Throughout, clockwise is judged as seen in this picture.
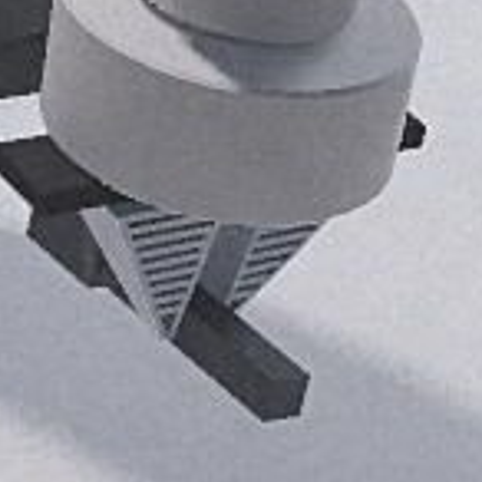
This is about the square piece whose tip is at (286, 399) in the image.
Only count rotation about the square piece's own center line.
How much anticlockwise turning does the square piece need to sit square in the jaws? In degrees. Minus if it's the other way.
+5
